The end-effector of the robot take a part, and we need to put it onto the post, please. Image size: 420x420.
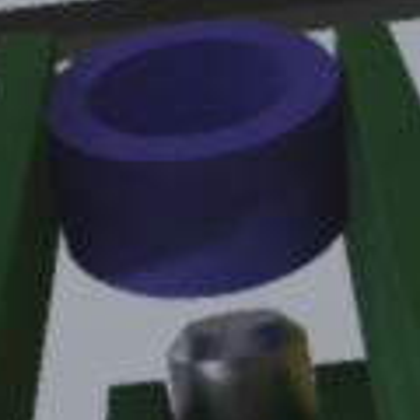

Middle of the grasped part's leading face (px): [207, 217]
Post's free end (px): [232, 321]
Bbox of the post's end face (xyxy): [183, 308, 281, 334]
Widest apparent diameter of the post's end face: 100 px
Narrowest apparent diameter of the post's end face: 21 px
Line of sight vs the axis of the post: 78 degrees
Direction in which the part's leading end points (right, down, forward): [0.13, 0.91, 0.39]
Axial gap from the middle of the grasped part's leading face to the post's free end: 10 mm
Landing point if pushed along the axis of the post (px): [225, 324]
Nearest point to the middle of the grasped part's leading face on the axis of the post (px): [215, 214]
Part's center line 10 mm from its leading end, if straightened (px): [190, 111]

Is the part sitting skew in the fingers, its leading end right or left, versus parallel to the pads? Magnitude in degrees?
Right, 6 degrees

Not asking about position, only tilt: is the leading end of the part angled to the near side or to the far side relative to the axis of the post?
Far side

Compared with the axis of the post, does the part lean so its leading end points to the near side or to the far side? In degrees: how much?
Far side, 23 degrees

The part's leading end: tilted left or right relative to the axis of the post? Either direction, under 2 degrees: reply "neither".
neither

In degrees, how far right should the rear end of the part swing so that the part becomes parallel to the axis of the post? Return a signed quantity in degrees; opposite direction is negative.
-1
